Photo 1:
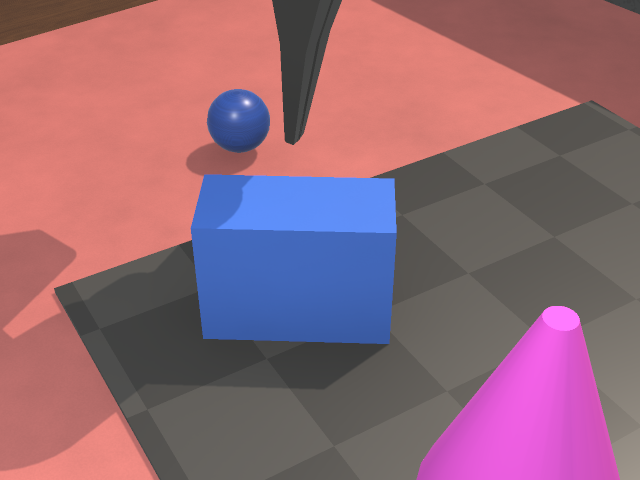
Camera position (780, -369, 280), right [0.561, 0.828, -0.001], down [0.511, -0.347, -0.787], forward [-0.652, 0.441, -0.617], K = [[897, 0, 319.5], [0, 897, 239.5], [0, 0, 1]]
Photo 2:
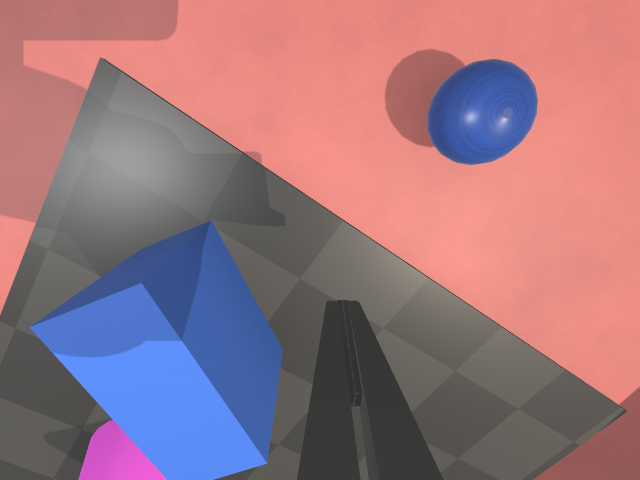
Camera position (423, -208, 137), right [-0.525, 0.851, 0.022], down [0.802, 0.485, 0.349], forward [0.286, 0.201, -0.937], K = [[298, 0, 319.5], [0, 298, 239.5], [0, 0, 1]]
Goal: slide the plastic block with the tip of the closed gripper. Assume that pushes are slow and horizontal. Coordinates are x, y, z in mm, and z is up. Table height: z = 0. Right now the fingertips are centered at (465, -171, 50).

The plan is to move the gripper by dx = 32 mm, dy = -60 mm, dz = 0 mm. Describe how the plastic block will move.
It slides, and turns counterclockwise by about 25° (seen from above).
